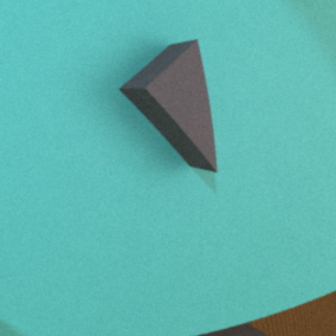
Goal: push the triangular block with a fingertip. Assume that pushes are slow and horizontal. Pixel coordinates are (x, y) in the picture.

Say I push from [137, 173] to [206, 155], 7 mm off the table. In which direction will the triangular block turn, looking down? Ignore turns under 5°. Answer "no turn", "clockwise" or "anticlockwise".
anticlockwise
